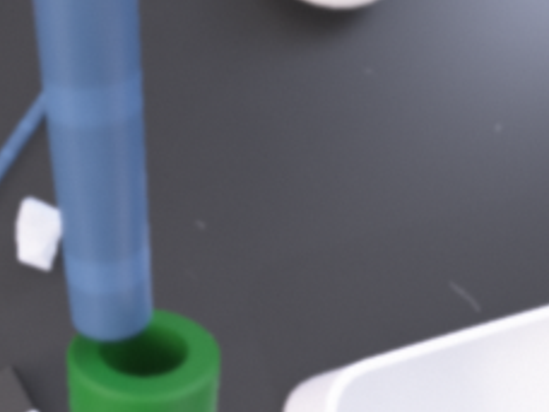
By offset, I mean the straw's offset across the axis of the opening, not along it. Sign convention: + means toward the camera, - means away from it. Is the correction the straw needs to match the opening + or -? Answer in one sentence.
The correction is +.
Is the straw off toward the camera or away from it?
away
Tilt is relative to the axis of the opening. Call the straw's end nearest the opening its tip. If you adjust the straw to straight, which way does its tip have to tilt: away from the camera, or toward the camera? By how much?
Toward the camera, 5 degrees
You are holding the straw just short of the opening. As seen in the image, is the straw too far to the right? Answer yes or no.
No
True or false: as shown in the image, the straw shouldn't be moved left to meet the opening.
True
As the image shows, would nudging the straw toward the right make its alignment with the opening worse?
No
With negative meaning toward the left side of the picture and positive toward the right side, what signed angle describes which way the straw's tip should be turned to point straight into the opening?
-3°
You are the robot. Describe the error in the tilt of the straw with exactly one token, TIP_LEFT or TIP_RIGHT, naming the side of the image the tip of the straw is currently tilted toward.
TIP_RIGHT
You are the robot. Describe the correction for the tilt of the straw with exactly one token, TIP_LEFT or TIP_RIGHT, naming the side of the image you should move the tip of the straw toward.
TIP_LEFT
